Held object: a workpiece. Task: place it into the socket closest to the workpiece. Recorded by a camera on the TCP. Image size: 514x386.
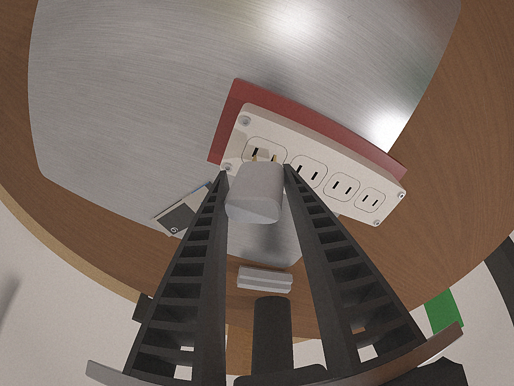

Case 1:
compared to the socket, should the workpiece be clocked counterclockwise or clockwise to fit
clockwise
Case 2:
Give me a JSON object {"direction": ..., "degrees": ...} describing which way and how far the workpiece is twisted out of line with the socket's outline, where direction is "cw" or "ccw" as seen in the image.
{"direction": "ccw", "degrees": 27}
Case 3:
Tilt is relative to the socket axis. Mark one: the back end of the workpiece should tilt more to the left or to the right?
right
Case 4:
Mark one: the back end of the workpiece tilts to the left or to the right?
left
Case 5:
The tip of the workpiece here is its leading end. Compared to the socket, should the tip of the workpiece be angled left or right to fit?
Left.
